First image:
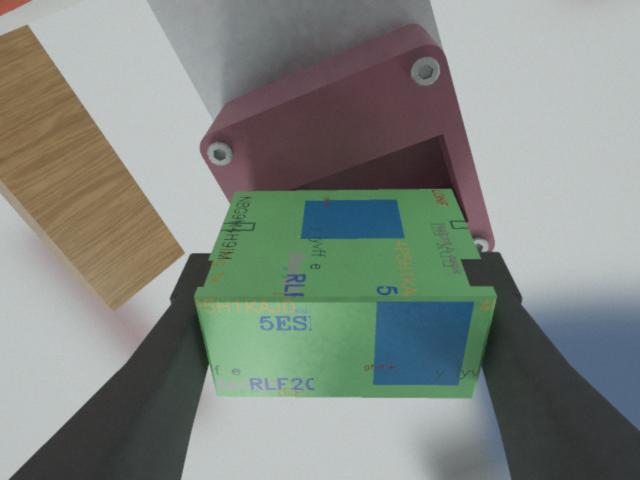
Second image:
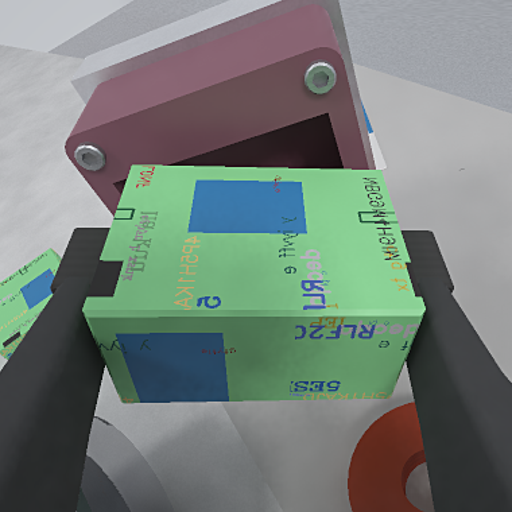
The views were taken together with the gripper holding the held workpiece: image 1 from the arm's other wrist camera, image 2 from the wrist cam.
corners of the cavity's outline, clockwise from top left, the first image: (251, 203), (443, 133), (468, 221), (293, 277)
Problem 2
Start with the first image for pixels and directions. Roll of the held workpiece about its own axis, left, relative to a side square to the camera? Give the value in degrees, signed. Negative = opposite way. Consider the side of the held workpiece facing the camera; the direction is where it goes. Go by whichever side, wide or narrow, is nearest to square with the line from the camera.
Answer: 0
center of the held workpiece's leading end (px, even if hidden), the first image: (342, 234)
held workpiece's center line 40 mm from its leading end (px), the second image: (259, 351)
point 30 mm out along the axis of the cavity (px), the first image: (365, 278)
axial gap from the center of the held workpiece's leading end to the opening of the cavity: 9.4 mm
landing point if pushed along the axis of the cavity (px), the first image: (342, 216)
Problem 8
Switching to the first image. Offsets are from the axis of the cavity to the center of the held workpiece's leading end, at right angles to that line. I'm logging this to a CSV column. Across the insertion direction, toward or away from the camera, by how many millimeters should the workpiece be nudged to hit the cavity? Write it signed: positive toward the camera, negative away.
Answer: 1.0
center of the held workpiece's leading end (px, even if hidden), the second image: (259, 215)
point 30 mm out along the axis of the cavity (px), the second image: (234, 280)
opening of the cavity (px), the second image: (238, 196)
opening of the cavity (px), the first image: (360, 212)
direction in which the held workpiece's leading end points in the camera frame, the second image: [-0.05, -0.73, 0.68]
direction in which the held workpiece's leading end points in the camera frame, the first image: [0.03, -0.55, 0.83]
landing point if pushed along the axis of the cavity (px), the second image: (259, 193)
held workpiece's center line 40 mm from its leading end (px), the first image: (343, 343)
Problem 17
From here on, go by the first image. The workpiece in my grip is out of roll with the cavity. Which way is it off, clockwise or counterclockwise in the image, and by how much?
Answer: Clockwise, by 21°.
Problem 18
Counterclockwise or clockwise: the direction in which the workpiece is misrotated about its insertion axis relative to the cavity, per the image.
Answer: clockwise
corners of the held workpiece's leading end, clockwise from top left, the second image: (137, 166), (376, 171), (358, 256), (156, 255)
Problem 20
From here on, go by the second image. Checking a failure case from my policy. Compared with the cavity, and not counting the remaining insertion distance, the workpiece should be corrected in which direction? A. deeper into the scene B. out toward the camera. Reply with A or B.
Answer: A
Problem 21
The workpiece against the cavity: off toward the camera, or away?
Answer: toward the camera
